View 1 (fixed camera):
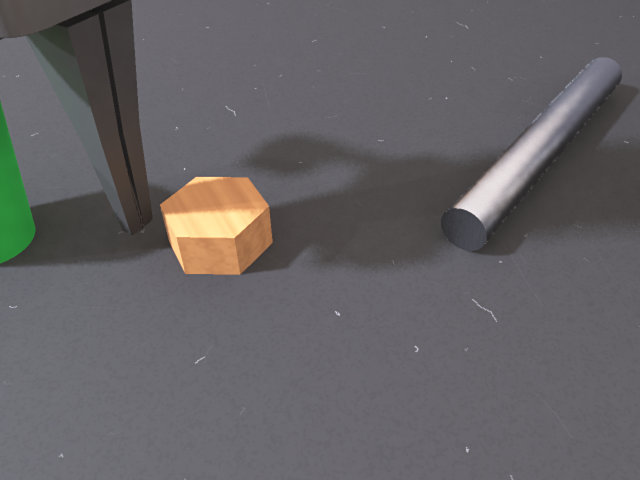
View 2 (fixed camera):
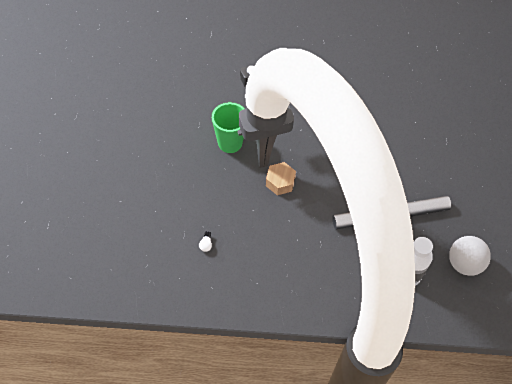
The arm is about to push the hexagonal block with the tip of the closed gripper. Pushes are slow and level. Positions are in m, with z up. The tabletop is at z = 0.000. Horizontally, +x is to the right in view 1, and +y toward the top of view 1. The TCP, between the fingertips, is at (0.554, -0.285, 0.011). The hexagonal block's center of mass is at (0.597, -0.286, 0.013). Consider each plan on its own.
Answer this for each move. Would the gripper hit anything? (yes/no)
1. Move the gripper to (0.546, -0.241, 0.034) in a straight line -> no
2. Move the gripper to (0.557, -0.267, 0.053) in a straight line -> no
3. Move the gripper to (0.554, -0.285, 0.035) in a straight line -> no
